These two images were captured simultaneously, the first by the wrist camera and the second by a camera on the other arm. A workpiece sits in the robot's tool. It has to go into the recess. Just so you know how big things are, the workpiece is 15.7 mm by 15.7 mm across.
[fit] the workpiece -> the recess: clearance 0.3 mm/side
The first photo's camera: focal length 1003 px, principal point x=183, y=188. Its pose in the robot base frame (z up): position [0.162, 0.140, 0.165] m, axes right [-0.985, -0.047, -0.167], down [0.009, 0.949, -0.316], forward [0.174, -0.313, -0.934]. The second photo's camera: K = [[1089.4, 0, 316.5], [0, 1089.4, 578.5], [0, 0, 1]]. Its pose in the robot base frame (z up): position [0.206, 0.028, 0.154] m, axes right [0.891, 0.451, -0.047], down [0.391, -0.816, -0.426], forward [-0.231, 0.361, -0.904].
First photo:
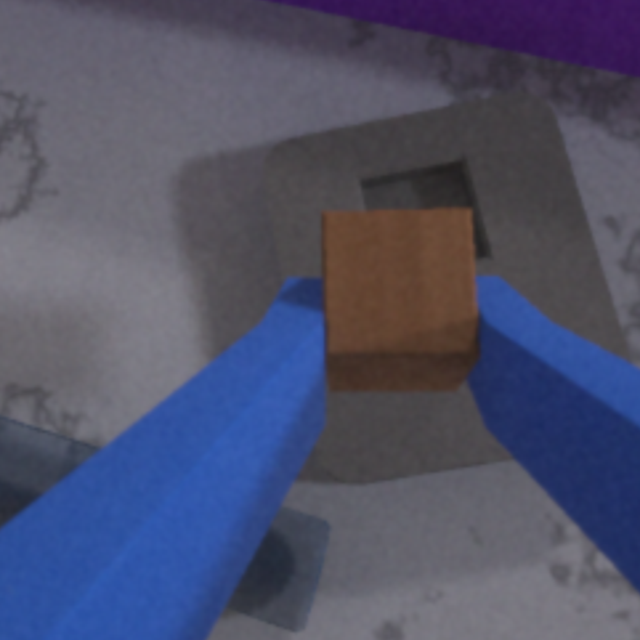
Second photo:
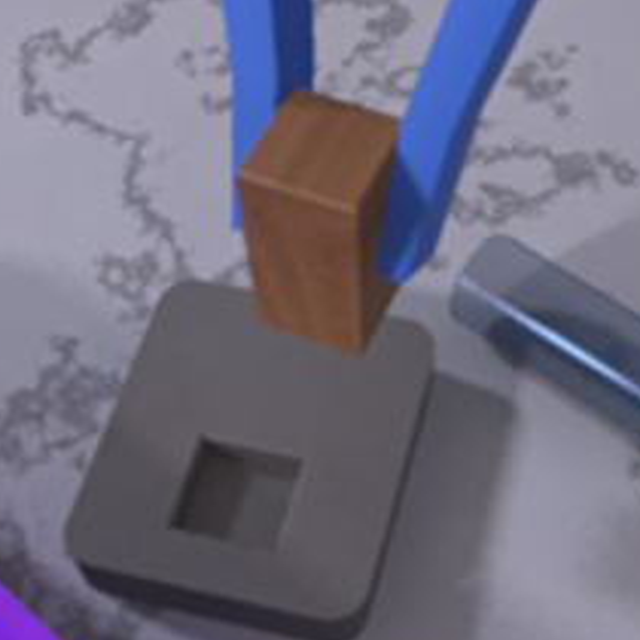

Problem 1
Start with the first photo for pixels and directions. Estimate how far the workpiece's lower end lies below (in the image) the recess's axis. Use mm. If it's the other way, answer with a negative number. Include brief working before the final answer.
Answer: Lower end at x=389, y=330, recess at x=421, y=216
Gap along the axis ≈ 22.6 mm
Pushed straight in, it lands at x=386, y=358
Its miss has a component of 140.5 px toward the bottom of the picture
Scale that way ≈ 6.39 px/mm
Offset = 140.5 / 6.39 = 22.0 mm
Answer: 22.0
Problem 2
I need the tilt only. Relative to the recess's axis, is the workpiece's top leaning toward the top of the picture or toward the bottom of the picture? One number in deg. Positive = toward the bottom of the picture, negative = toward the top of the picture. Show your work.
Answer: Lower end at x=389, y=330
20 mm back along its center line: x=395, y=296
If it were straight, that would be at x=394, y=297
The difference has a component of 0.8 px toward the top of the picture
At about 8.89 px/mm, that's 0.8 / 8.89 = 0.1 mm
Its top leans asin(0.1 / 20) = 0° that way
Answer: 0
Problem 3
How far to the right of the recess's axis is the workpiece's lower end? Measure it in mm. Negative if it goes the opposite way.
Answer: -6.9
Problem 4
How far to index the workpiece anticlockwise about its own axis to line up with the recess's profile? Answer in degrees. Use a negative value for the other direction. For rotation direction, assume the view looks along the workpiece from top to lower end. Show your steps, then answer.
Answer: Across its lower end, its midline runs from x=332, y=330 to x=448, y=330
Matched to the recess, that would run from x=333, y=341 to x=446, y=320
So it's rolled about 10° clockwise
Answer: 10
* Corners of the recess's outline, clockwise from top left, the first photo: x=359, y=178, x=461, y=158, x=487, y=256, x=381, y=276
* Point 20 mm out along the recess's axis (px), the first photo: x=429, y=174
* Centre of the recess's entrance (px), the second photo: x=238, y=490
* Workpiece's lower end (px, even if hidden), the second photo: x=333, y=299
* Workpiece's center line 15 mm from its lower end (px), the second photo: x=328, y=222
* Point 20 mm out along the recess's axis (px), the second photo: x=222, y=417
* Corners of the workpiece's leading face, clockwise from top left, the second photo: x=309, y=245, x=403, y=277, x=359, y=356, x=262, y=322
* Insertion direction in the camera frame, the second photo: [0.05, 0.43, 0.90]
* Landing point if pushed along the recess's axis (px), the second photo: x=338, y=393
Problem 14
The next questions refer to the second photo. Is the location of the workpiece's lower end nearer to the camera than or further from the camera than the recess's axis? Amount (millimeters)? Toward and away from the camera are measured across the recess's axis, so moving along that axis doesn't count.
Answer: Further, 15.3 mm
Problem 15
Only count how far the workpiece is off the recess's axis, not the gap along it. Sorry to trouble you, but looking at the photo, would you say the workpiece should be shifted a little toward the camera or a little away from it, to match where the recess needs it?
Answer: toward
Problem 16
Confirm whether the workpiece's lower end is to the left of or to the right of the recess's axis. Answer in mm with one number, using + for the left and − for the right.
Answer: -17.2
